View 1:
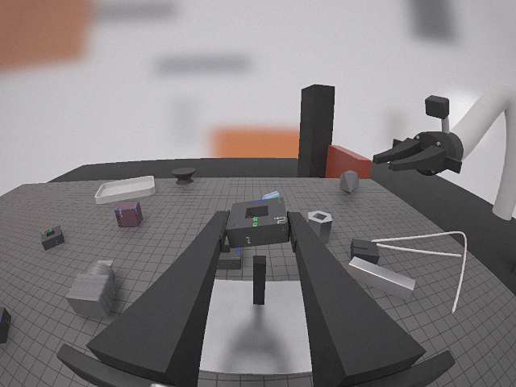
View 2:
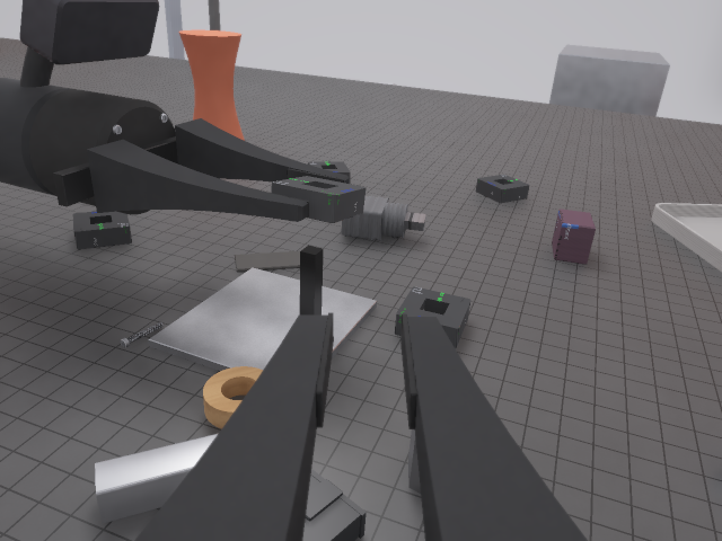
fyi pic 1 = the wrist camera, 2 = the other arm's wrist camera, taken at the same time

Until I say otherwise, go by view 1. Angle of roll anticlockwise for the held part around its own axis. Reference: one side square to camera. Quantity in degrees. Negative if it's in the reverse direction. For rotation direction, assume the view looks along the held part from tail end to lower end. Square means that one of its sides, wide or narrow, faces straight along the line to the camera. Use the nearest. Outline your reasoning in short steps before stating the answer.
Across its lower end, its midline runs from x=233, y=232 to x=287, y=226
Square to the camera, that would run from x=233, y=234 to x=287, y=224
So it's rolled about 7° clockwise
Final answer: -7

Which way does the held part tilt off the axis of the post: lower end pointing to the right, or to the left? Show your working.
Lower end at x=260, y=229
10 mm back along its center line: x=257, y=216
If it were straight, that would be at x=260, y=215
The difference has a component of 2.8 px to the left
At about 1.65 px/mm, that's 2.8 / 1.65 = 1.7 mm
Its tail end leans asin(1.7 / 10) = 10° that way, so its lower end points to the right
Final answer: Right

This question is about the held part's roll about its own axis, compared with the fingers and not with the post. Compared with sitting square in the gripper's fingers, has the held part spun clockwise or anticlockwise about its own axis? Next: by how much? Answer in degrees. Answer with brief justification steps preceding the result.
Across its lower end, its midline runs from x=233, y=232 to x=287, y=226
Square in the fingers, that would run from x=233, y=233 to x=287, y=226
So it's rolled about 1° clockwise
Final answer: Clockwise, 1°

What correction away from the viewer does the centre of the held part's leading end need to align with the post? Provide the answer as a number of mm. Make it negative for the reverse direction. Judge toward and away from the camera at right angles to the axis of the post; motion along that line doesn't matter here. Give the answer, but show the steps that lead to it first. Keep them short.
View 1: lower end at x=260, y=229, post at x=259, y=259
View 2: lower end at x=317, y=211, post at x=311, y=250
Let g be the gap along the axis, d the offset away from view 1's camera, and s the offset to the right in view 1
s ≈ -0.1 mm
In view 1 it looks 18.6 mm out along the axis: 0.78 g + 0.63 d = 18.6
In view 2 it looks 18.9 mm out along the axis: 0.91 g - 0.2 d - 0.37 s = 18.9
Solving: g = 21.4 mm, d = 3.0 mm
Final answer: -3.0
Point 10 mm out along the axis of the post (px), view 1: x=259, y=247
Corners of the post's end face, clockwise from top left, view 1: x=253, y=255, x=266, y=255, x=266, y=263, x=253, y=263
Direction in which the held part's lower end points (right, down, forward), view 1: [0.16, 0.92, 0.37]
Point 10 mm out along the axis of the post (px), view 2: x=312, y=231
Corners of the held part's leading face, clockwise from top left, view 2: x=268, y=209, x=304, y=200, x=364, y=212, x=332, y=223
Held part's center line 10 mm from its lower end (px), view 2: x=319, y=191
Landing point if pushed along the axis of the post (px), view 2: x=317, y=251
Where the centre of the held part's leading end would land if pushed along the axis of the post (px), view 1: x=259, y=256

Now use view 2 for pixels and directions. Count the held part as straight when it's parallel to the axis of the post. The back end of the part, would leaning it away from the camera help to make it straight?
No

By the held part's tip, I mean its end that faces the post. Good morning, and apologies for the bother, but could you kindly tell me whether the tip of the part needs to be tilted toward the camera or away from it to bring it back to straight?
Away
